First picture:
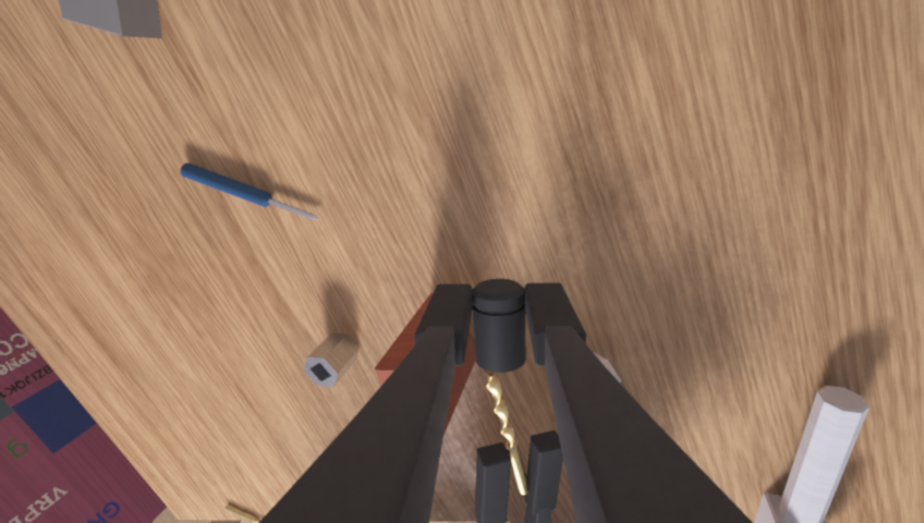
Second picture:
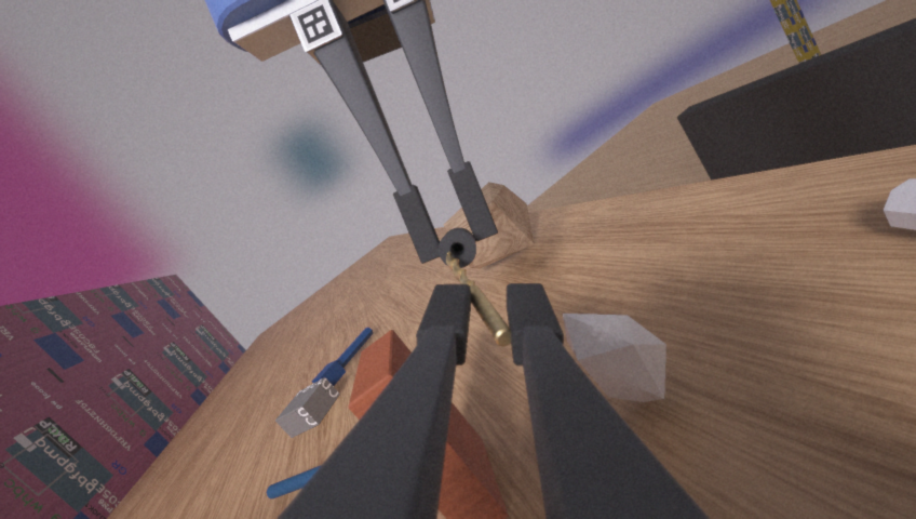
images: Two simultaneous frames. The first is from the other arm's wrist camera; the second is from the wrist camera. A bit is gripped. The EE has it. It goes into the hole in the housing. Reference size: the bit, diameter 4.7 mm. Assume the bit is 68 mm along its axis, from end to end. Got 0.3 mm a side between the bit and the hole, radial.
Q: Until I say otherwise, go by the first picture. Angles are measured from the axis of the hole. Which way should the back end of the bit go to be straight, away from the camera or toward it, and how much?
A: Toward the camera, 15 degrees.

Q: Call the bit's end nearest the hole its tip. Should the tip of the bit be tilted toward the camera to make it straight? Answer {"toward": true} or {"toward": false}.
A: {"toward": false}

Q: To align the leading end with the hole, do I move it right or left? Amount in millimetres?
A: Right, 3.7 mm

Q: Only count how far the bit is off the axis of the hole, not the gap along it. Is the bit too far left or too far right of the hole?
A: left

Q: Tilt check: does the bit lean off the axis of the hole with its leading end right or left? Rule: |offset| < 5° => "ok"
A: Left

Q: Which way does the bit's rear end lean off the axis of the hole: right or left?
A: Right

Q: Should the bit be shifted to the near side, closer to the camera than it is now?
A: Yes

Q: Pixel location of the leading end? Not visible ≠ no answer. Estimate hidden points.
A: [489, 371]

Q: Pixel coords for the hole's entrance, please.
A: [500, 358]

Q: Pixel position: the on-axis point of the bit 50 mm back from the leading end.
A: [516, 463]

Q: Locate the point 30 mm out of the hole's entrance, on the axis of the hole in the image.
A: [503, 438]

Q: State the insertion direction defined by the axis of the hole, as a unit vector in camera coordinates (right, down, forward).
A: [-0.06, -0.95, -0.30]

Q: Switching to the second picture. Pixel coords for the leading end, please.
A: [449, 257]

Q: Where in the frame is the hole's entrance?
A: [457, 249]

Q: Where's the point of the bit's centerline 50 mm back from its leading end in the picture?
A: [484, 308]

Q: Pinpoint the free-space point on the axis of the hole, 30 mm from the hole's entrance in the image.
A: [454, 259]

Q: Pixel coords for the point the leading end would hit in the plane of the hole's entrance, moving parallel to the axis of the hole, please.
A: [450, 255]

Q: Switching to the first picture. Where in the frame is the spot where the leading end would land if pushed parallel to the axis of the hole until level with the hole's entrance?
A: [488, 356]

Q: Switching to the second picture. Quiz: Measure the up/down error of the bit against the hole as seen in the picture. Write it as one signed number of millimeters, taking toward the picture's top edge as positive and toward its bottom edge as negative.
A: -2.4 mm

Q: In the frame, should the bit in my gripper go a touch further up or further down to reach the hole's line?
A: up
